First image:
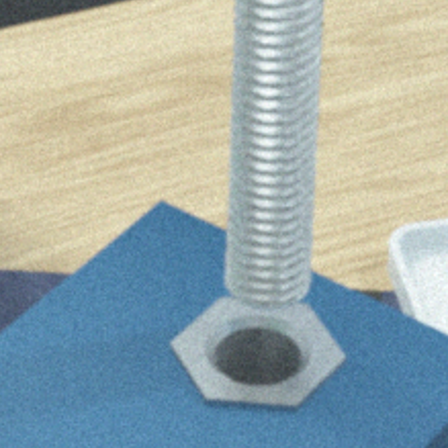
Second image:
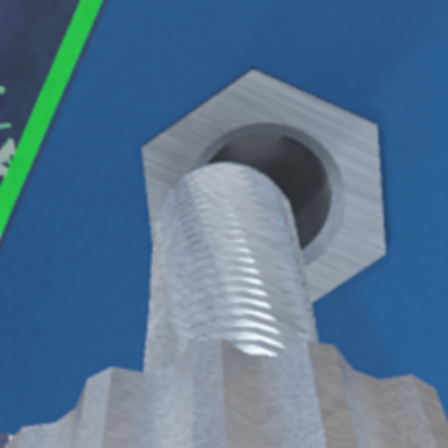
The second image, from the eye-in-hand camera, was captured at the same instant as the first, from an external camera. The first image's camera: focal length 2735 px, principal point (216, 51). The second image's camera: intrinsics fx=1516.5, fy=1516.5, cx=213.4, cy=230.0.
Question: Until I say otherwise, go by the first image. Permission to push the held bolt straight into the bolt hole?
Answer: No. Shift the held bolt 1.7 mm to the left and 6.2 mm nearer to the camera. Then slide it straight in.
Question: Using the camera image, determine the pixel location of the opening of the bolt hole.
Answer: (258, 350)
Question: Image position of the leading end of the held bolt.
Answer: (267, 284)
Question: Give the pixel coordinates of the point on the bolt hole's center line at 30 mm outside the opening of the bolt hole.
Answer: (261, 250)
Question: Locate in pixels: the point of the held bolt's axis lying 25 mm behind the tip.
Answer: (271, 199)
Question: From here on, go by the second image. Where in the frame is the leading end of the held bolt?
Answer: (224, 226)
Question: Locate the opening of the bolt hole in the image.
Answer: (265, 201)
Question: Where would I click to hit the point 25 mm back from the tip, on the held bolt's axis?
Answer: (228, 285)
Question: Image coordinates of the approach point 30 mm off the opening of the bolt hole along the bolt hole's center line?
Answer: (275, 265)
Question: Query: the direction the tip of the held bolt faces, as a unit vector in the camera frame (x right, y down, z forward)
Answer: [-0.01, -0.30, 0.95]
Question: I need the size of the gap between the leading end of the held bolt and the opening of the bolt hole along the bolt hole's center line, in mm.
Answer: 14.7
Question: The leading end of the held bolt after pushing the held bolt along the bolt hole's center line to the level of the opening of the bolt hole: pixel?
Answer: (222, 197)
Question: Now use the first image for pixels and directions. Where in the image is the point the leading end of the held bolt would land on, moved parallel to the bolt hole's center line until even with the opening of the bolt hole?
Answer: (266, 332)
